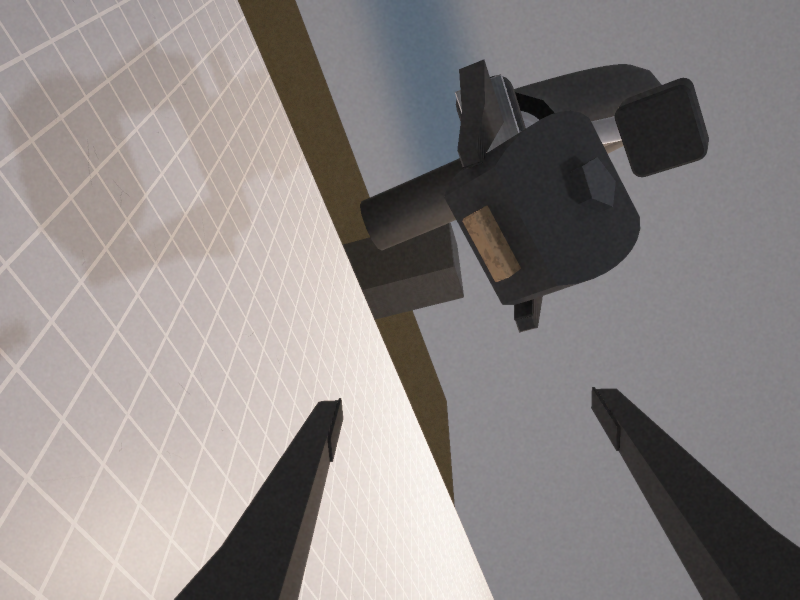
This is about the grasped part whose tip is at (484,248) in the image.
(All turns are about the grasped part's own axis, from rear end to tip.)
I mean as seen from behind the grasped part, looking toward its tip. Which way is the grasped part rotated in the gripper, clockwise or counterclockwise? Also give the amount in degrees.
13° clockwise
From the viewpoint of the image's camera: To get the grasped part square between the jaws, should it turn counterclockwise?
No
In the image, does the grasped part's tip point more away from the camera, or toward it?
Toward
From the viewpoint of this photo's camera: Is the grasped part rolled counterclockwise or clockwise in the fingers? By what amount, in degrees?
13° counterclockwise
